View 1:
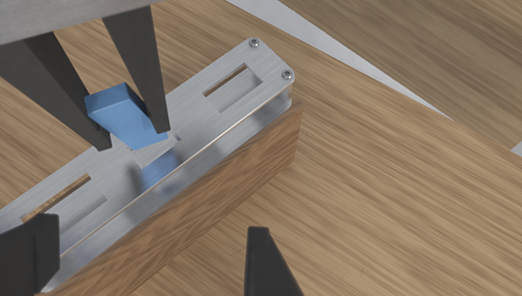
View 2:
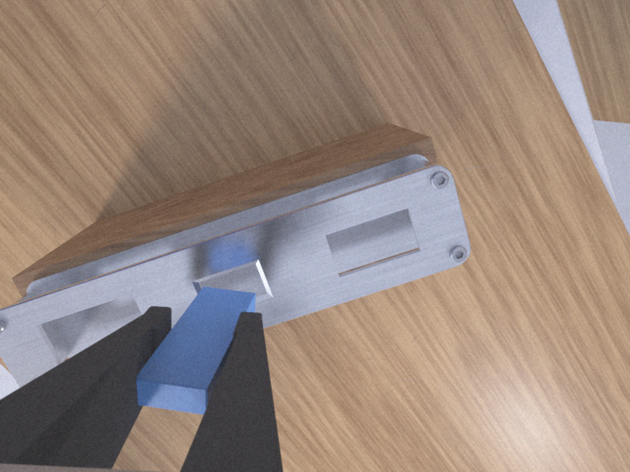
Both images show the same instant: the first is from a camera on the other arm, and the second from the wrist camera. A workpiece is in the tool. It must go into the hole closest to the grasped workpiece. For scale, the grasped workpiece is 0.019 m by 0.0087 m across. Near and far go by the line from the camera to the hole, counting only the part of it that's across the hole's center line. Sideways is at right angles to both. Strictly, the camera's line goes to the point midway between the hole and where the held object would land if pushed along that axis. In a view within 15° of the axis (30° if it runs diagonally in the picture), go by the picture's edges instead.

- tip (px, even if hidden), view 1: [149, 137]
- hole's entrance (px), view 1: [153, 144]
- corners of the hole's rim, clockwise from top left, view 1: [129, 148], [163, 124], [177, 139], [142, 165]
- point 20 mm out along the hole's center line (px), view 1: [145, 127]
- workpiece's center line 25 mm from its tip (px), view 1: [131, 120]
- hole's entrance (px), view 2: [232, 289]
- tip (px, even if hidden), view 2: [229, 300]
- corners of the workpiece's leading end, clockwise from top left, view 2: [205, 287], [254, 293], [254, 312], [205, 306]
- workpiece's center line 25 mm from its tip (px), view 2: [206, 338]
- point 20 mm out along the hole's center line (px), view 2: [226, 312]
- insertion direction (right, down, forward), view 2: [-0.05, -0.29, 0.96]
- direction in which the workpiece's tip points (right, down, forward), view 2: [0.12, -0.35, 0.93]
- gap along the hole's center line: 9.3 mm
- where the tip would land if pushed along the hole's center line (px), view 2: [232, 289]
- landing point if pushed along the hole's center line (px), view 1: [153, 144]
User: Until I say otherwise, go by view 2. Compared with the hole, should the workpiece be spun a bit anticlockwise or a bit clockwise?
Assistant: anticlockwise
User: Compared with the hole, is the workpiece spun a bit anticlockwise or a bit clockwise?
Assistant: clockwise
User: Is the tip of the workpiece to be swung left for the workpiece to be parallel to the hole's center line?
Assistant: yes
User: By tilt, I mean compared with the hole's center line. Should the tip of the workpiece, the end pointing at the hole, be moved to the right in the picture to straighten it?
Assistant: No
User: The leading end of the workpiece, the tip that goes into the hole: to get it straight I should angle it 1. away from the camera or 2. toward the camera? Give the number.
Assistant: 1
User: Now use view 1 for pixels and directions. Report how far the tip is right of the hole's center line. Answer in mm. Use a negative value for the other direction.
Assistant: -0.1
